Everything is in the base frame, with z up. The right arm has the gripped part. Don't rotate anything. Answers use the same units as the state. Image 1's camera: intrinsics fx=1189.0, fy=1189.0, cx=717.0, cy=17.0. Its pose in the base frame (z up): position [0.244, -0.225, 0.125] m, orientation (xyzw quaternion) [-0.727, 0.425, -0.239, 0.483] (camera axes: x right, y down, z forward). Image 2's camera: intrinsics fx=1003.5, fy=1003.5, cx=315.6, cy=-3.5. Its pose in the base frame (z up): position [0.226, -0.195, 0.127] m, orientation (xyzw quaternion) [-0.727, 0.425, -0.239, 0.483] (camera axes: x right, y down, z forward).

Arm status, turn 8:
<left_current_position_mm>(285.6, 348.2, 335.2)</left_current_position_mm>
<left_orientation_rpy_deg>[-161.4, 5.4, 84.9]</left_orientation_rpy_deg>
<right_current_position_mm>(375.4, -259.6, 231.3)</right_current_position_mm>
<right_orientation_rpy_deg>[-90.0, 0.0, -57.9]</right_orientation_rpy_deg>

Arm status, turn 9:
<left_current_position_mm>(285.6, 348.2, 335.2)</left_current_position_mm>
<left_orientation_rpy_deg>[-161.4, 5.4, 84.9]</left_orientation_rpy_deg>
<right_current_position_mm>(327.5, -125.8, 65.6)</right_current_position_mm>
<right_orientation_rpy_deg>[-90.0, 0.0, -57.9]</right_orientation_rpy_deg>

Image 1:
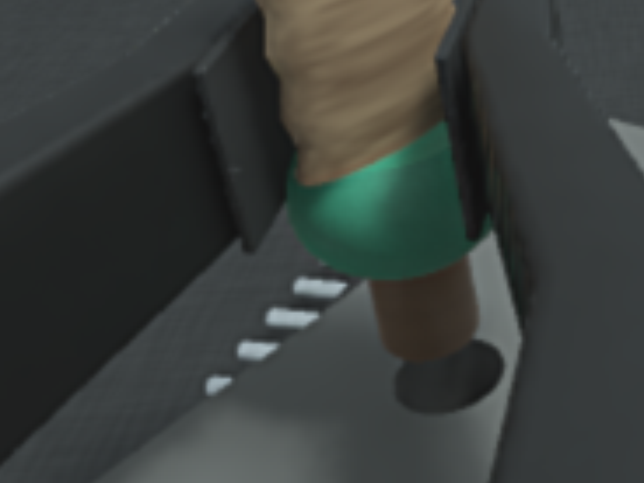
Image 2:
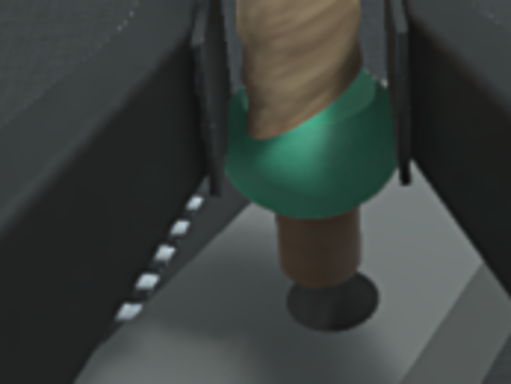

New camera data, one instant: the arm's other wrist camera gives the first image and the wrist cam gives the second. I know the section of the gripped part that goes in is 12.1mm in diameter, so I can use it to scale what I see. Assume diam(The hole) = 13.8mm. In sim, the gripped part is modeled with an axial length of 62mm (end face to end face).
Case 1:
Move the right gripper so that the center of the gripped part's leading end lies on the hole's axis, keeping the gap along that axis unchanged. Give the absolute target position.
(327.5, -127.4, 65.6)

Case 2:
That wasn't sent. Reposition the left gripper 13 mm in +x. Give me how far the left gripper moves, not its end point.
(13.0, 0.0, 0.0)
